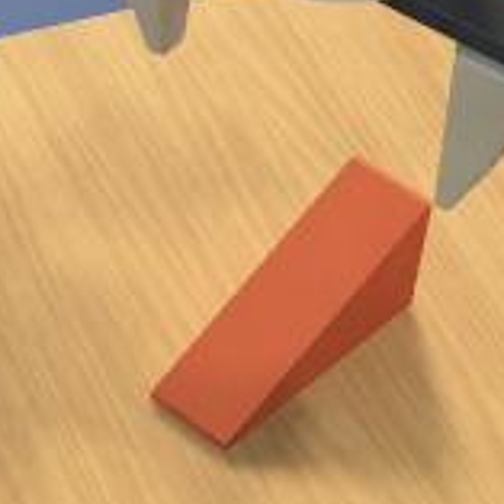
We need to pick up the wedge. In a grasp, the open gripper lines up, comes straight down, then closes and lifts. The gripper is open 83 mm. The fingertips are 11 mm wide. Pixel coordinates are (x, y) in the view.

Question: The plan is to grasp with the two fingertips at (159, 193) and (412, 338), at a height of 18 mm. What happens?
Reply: It's held firmly, and lifts cleanly.
